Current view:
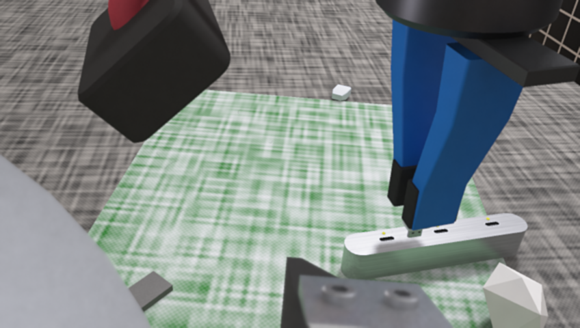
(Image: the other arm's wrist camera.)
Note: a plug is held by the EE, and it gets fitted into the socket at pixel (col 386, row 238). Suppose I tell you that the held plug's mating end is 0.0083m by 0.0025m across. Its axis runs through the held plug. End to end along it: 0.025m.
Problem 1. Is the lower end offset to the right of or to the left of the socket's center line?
Right

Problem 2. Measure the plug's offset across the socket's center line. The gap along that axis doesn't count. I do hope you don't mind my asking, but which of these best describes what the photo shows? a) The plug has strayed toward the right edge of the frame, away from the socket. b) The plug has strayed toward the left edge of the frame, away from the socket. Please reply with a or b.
a

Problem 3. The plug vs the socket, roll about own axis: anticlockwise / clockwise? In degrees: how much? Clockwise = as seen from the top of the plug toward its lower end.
0 degrees
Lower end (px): [414, 236]
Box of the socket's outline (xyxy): [379, 236, 394, 241]
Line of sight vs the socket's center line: 49 degrees
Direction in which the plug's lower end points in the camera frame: [-0.04, 0.85, 0.52]
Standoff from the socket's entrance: 5.3 mm
